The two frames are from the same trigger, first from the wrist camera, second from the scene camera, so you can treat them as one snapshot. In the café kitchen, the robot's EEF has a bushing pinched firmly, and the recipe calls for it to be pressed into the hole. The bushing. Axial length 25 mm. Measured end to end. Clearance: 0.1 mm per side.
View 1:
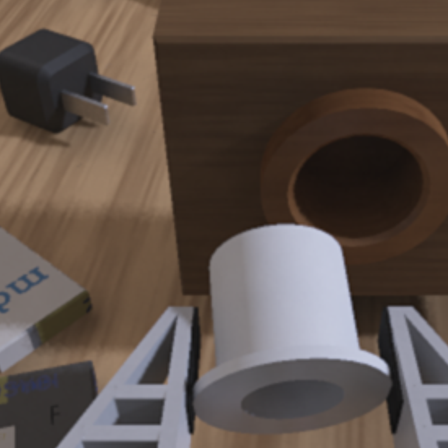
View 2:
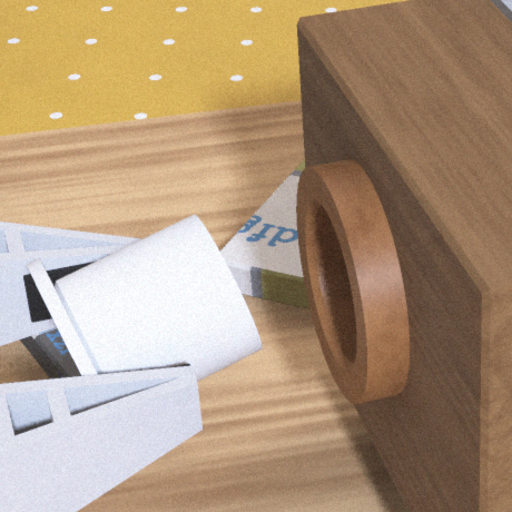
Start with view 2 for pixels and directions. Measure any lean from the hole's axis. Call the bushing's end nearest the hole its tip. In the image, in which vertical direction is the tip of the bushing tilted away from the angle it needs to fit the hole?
Up

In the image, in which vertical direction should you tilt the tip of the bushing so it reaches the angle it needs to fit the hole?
Down

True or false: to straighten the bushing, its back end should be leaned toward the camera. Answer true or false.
true

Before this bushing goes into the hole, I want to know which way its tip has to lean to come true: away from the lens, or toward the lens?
Away from the lens

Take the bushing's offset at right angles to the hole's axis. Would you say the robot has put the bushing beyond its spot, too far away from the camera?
Yes

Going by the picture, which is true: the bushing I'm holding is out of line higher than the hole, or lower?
higher

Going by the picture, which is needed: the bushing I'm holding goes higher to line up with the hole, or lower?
lower

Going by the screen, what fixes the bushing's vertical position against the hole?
Bring it lower
